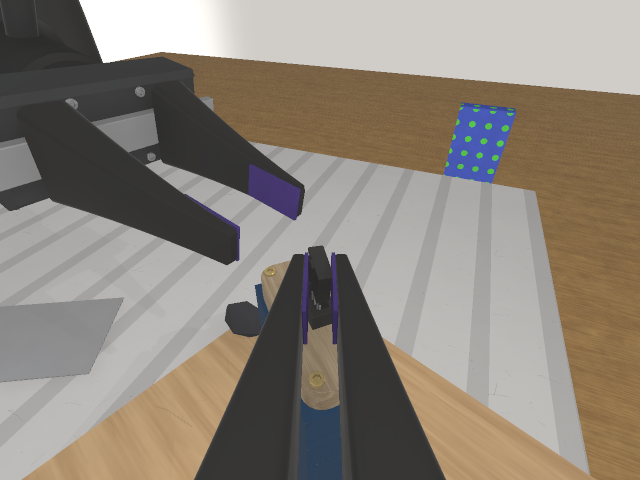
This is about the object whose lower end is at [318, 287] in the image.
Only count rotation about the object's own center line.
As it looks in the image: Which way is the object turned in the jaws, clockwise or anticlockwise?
Anticlockwise

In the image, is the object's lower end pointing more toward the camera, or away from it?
Away

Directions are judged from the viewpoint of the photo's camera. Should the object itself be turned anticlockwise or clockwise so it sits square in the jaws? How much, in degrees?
Clockwise, 14°
